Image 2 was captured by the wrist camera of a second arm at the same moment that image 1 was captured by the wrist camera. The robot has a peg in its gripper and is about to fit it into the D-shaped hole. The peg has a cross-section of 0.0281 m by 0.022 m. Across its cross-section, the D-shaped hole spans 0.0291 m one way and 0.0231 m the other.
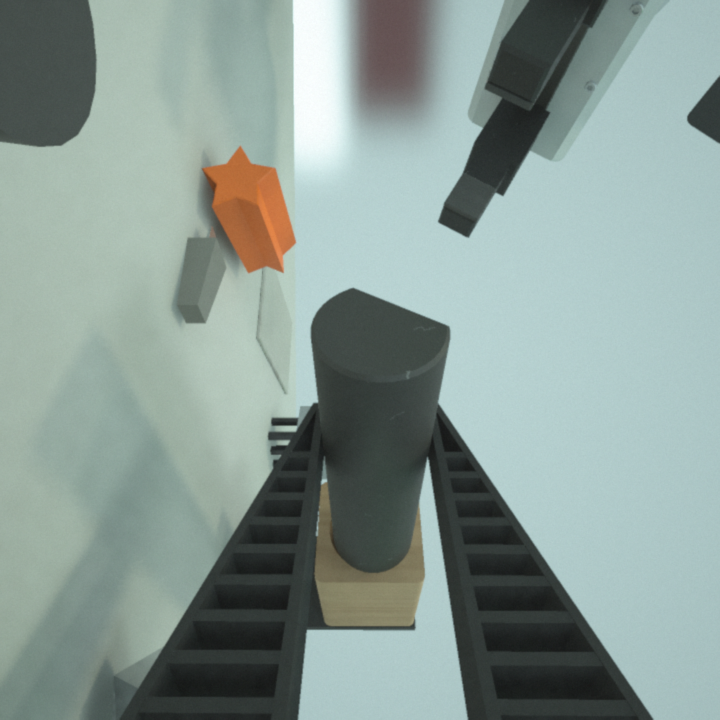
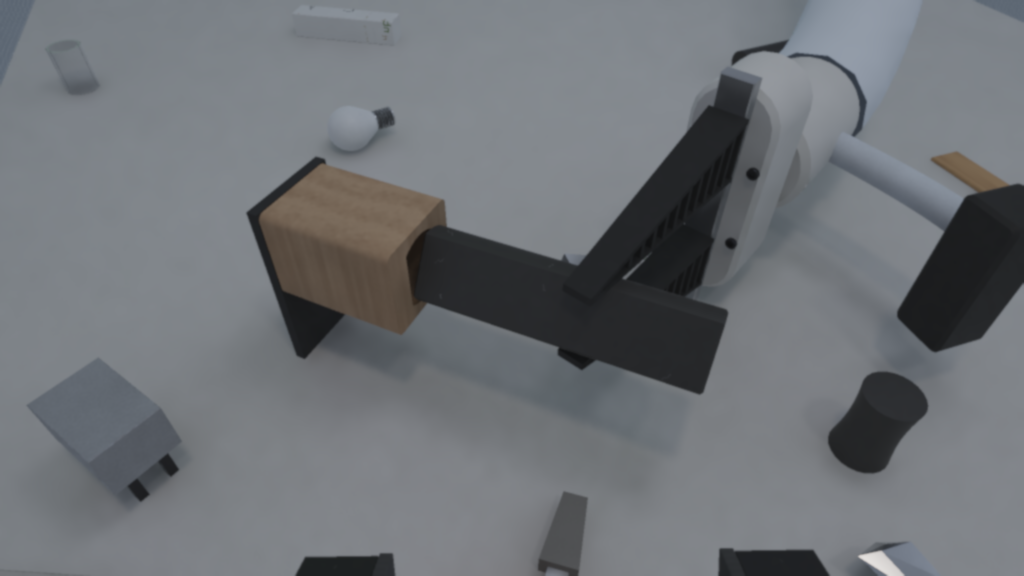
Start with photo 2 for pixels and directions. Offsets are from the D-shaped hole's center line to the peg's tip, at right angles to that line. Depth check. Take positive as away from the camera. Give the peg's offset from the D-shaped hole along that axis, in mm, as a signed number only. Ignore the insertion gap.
+0.8

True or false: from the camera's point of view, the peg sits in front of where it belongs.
False

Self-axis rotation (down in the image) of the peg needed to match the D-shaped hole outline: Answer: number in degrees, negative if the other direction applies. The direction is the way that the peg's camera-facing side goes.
32

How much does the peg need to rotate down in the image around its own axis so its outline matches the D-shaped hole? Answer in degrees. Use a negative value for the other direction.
32

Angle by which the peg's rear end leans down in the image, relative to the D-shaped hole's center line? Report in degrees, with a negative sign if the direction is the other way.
-1

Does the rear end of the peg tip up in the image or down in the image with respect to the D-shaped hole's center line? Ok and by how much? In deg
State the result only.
up, 1°

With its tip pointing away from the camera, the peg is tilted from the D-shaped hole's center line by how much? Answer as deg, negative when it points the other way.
0

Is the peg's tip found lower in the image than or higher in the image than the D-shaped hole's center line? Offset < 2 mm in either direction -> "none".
higher

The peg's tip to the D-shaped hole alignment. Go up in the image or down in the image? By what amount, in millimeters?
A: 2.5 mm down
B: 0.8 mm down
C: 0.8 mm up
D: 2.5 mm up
A
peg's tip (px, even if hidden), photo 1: [372, 533]
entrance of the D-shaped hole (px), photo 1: [369, 528]
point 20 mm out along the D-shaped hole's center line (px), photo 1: [369, 502]
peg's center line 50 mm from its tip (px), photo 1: [375, 461]
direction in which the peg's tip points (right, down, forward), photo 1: [0.00, 0.67, 0.74]
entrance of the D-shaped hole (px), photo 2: [422, 267]
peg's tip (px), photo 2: [428, 262]
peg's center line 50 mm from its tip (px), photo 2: [558, 303]
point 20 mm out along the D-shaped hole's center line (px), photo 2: [471, 284]
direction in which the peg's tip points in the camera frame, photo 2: [-0.91, -0.29, 0.29]
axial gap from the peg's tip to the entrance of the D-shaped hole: 1.4 mm
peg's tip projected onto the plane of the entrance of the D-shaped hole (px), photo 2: [425, 261]
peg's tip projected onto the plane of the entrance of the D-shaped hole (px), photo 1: [372, 534]
